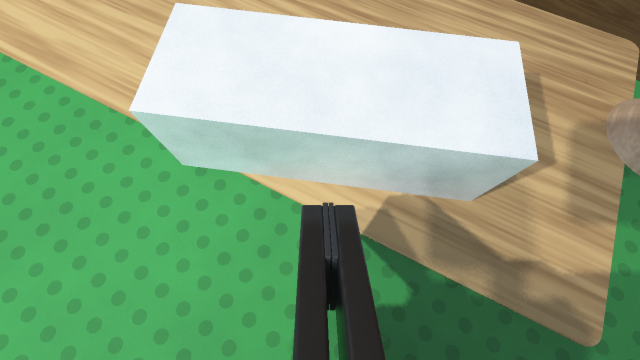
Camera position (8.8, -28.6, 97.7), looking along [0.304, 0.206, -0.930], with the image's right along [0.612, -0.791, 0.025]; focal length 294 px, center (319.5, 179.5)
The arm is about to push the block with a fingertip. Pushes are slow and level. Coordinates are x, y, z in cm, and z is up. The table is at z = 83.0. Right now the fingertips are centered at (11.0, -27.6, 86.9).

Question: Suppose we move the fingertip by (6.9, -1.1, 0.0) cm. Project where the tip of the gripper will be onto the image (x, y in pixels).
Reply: (442, 120)

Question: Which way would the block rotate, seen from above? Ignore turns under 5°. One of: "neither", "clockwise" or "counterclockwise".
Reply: counterclockwise
